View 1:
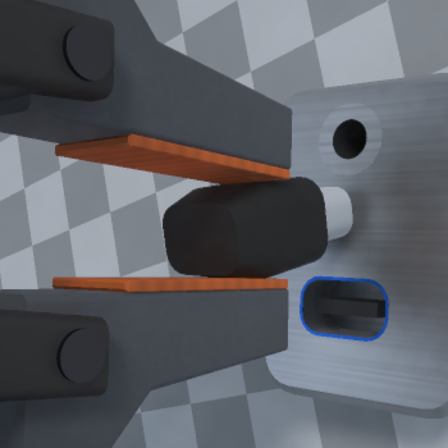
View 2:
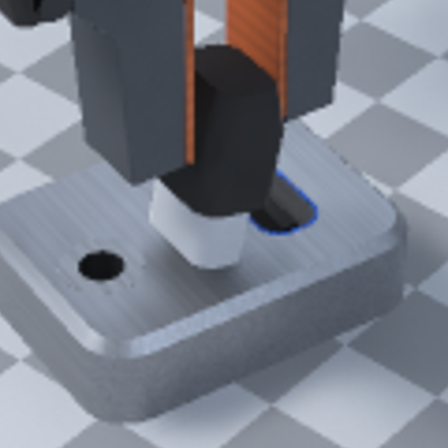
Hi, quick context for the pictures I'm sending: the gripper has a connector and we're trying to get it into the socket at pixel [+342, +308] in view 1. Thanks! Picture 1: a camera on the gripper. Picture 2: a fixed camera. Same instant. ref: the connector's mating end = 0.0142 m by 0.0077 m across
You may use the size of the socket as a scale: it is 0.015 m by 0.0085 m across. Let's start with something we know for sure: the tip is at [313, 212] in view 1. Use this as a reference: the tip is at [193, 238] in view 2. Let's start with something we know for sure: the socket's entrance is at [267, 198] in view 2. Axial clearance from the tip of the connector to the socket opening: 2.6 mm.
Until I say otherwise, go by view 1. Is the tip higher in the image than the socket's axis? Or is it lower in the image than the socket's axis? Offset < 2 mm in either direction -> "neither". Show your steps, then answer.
Tip at [313, 212], socket at [342, 308]
Gap along the axis ≈ 2.6 mm
Pushed straight in, it lands at [322, 214]
Its miss has a component of 93.1 px up in the image
Scale that way ≈ 6.36 px/mm
Offset = 93.1 / 6.36 = 14.6 mm
So: higher
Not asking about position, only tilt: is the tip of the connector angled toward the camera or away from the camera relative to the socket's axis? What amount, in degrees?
0°
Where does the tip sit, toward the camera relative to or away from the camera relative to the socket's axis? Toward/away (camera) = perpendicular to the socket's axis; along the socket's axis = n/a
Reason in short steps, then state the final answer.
View 1: tip at [313, 212], socket at [342, 308]
View 2: tip at [193, 238], socket at [267, 198]
Let g be the gap along the axis, d the offset away from view 1's camera, and s the offset downward in view 1
s ≈ -14.6 mm
In view 1 it looks 3.3 mm out along the axis: 0.51 g + 0.85 d + 0.12 s = 3.3
In view 2 it looks -5.4 mm out along the axis: 0.78 g - 0.51 d + 0.36 s = -5.4
Solving: g = 2.7 mm, d = 4.3 mm
So: away
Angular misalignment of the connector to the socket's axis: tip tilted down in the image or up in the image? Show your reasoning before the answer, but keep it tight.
Tip at [313, 212]
20 mm back along its center line: [229, 232]
If it were straight, that would be at [229, 200]
The difference has a component of 31.8 px down in the image
At about 7.64 px/mm, that's 31.8 / 7.64 = 4.2 mm
Its back end leans asin(4.2 / 20) = 12° that way, so its tip points up in the image
So: up
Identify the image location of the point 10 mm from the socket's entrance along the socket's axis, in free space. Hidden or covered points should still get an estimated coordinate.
[306, 310]
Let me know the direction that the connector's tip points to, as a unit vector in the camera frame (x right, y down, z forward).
[0.56, -0.20, 0.81]
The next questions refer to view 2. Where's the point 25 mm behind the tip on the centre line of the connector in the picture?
[228, 75]
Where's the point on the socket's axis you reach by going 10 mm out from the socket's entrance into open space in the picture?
[268, 140]
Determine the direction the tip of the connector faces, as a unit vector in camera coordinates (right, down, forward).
[-0.19, 0.86, 0.47]
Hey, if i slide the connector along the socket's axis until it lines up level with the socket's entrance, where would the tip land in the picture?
[194, 253]
